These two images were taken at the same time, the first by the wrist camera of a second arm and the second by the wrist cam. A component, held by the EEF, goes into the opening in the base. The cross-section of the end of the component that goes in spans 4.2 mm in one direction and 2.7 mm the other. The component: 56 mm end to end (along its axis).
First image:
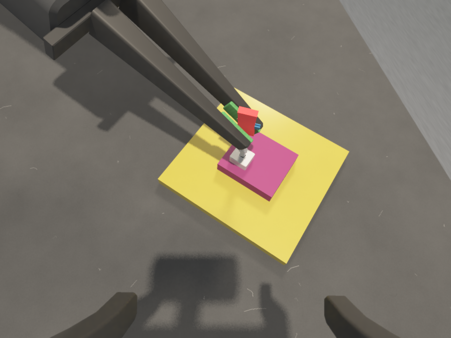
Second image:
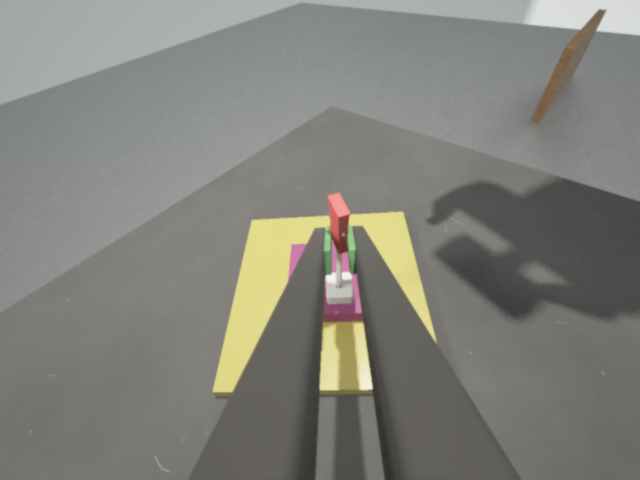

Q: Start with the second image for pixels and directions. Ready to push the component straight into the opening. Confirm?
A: No. Turn the component 18.0 degrees clockwise, as seen from its back end. Then guide it straight in.
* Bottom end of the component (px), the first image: (242, 155)
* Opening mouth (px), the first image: (242, 155)
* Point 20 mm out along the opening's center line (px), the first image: (245, 141)
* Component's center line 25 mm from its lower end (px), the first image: (244, 138)
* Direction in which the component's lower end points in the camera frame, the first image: [-0.01, 0.41, 0.91]
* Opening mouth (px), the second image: (339, 284)
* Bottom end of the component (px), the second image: (339, 284)
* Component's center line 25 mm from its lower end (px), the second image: (339, 255)
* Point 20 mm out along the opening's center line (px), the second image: (337, 261)
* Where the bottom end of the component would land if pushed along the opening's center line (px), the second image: (339, 284)
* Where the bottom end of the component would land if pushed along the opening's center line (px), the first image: (242, 155)
